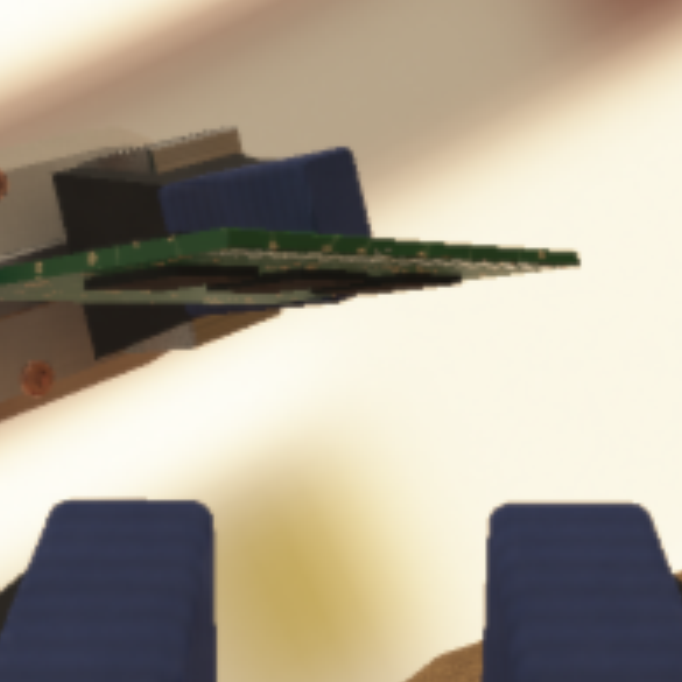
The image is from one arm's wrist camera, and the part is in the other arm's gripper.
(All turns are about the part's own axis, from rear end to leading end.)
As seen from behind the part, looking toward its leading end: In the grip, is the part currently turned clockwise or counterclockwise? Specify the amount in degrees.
counterclockwise, 16.0°
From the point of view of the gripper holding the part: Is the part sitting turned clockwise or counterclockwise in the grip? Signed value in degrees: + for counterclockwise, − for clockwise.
16.0
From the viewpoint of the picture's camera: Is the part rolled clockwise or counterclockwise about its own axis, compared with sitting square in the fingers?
clockwise
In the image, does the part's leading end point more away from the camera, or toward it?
toward
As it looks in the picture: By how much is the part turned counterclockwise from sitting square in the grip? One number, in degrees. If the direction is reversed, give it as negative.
-16.0
